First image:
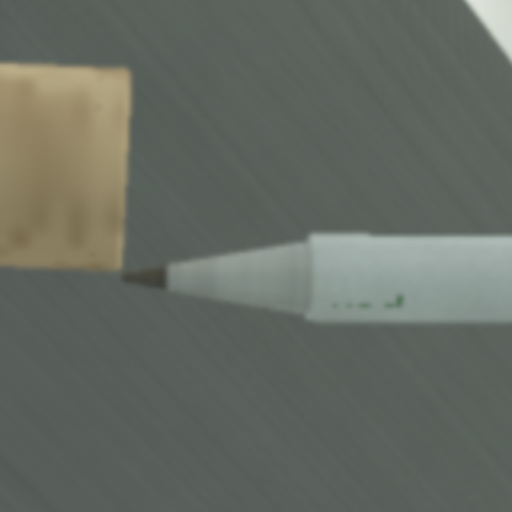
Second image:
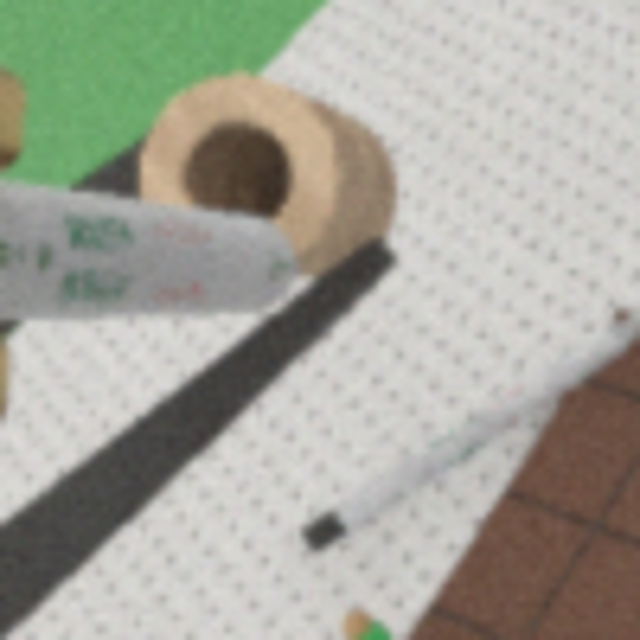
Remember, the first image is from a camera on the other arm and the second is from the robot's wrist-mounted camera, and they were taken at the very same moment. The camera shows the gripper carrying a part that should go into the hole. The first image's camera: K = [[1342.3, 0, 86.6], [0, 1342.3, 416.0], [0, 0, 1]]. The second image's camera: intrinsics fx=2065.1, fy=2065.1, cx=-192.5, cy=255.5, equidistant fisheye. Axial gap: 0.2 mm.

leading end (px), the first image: [122, 277]
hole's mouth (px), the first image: [125, 171]
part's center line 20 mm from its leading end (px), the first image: [314, 278]
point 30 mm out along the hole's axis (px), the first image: [412, 184]
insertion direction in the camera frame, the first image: [-1.00, -0.05, 0.01]
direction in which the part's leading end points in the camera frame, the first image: [-1.00, -0.01, 0.05]
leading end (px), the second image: [298, 268]
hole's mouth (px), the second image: [237, 177]
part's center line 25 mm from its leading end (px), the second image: [232, 264]
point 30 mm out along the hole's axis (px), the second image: [164, 162]
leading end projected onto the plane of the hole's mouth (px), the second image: [298, 268]
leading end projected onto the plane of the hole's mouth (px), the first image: [120, 277]

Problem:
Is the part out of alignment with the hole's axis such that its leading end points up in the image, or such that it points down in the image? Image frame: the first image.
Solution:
down

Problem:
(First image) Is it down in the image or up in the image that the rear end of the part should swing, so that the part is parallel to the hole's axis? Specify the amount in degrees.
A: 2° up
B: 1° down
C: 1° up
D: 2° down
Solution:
D

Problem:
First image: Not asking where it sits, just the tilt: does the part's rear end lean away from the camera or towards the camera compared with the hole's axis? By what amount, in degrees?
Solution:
2° towards

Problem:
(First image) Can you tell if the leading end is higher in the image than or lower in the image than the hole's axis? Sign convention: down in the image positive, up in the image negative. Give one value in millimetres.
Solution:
11.0

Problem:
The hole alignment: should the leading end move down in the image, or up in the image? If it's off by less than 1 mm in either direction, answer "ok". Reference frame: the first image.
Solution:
up

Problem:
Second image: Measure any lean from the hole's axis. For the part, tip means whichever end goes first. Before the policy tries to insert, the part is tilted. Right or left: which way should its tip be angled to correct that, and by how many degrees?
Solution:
Left, 3 degrees

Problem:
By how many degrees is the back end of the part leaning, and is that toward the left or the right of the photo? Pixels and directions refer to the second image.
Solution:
3°, toward the left.

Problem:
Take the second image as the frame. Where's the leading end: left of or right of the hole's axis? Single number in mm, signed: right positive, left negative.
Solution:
6.2

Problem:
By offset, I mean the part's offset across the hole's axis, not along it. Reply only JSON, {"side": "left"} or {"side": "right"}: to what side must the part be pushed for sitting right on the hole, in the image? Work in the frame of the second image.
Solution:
{"side": "left"}
